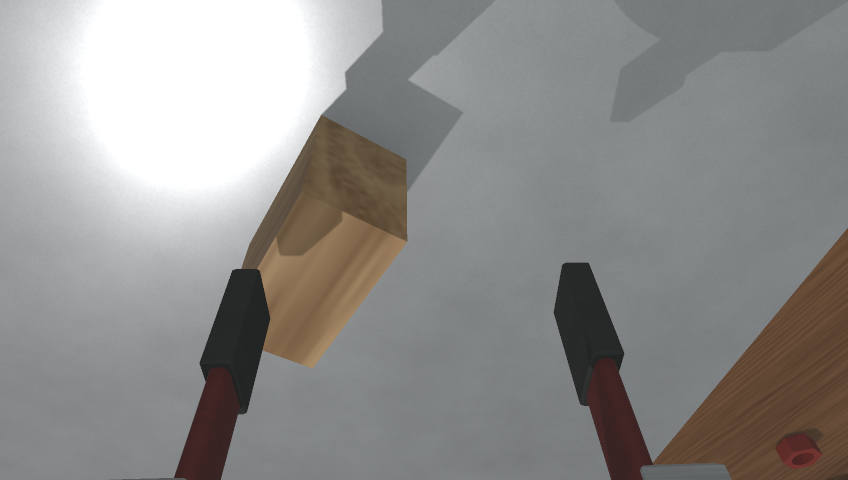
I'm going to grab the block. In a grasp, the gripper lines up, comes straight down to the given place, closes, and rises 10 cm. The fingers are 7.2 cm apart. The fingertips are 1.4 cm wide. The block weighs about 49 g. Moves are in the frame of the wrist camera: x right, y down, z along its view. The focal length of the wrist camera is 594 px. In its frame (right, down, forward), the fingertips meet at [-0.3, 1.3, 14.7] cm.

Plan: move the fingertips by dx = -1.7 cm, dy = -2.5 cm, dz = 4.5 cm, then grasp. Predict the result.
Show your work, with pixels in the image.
Open fingertips: [250, 205] and [473, 201]
Their height above the table: 1.1 cm
Way in: clear.
The fingers overlap it by 3.4 cm from their tips.
Width at the pads: 4.2 cm
Once gripped, the pads press on it about 5° from head-on.
Weight: about 49 g
Center of mass: [316, 243], 0.8 cm horizontally from the middle of where it's gripped
The pads can hold that.
Answer: It's held firmly, and lifts cleanly.

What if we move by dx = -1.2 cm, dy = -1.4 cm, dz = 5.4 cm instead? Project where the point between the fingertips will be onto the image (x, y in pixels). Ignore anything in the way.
[379, 235]

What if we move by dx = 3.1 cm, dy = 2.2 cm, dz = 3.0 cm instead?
[518, 357]

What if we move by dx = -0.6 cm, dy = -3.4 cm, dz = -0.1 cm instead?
[389, 154]

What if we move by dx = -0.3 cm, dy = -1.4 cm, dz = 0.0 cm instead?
[401, 234]

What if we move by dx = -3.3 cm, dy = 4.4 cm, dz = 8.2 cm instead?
[331, 387]

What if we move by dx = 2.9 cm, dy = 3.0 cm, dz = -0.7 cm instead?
[534, 422]
